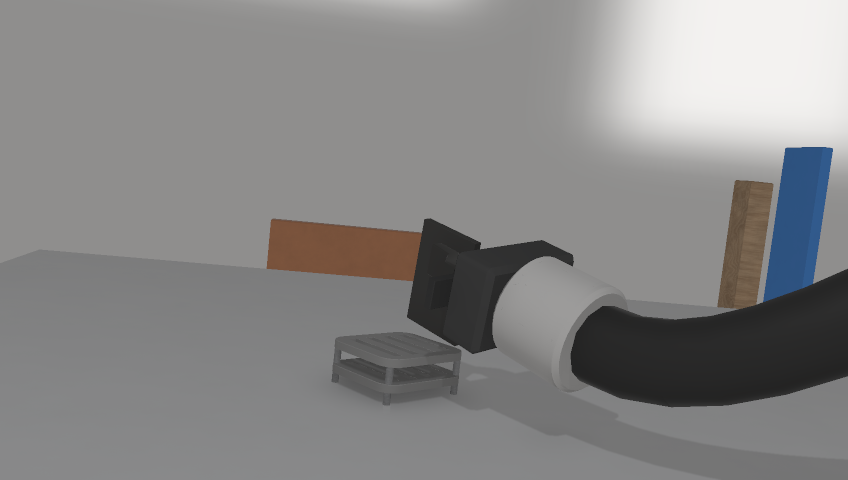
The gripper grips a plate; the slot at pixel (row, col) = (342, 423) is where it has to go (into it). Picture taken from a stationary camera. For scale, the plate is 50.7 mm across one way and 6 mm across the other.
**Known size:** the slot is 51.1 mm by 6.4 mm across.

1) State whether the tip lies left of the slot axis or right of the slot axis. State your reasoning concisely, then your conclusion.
Tip at (432, 330), slot at (423, 342)
Gap along the axis ≈ 8.8 mm
Pushed straight in, it lands at (431, 342)
Its miss has a component of 7.7 px right
Scale that way ≈ 1.36 px/mm
Offset = 7.7 / 1.36 = 5.7 mm
=> right
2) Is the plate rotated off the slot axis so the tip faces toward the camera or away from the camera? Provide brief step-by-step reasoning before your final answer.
If it were straight, the plate would be seen about 79° from end-on
It's seen about 65° from end-on
Its tail end leans 79 - 65 = 14° toward the camera, so its tip points away from the camera
=> away
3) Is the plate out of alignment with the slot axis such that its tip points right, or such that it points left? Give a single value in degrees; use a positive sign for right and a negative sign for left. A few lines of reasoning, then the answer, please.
Tip at (432, 330)
50 mm back along its center line: (444, 268)
If it were straight, that would be at (440, 263)
The difference has a component of 5.0 px right
At about 1.38 px/mm, that's 5.0 / 1.38 = 3.6 mm
Its tail end leans asin(3.6 / 50) = 4° that way, so its tip points left
=> -4
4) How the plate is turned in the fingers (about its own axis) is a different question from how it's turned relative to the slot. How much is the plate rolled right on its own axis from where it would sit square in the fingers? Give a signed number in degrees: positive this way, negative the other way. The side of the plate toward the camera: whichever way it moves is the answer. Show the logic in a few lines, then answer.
Across its tip, its midline runs from (409, 316) to (457, 345)
Square in the fingers, that would run from (411, 316) to (455, 346)
So it's rolled about 4° right
=> 4
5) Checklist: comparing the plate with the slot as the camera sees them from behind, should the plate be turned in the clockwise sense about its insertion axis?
Yes
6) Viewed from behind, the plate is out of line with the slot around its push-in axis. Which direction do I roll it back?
Clockwise
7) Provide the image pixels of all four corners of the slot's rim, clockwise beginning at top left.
(397, 334), (404, 334), (451, 350), (444, 350)
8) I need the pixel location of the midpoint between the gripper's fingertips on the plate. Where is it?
(443, 257)
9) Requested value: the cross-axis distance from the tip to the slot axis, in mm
6.2 mm
